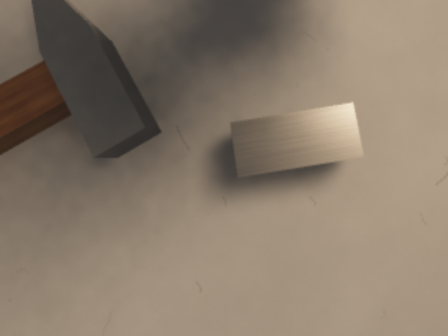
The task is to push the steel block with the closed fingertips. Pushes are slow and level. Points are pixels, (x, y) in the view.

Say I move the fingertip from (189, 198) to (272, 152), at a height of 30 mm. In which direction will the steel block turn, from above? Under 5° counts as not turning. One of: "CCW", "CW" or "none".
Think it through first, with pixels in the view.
In the view, it goes mostly right.
The center of mass is at (293, 141).
The push's line passes through the center of mass.
Pushing right, through the center of mass, slides it with almost no turn.
Answer: none
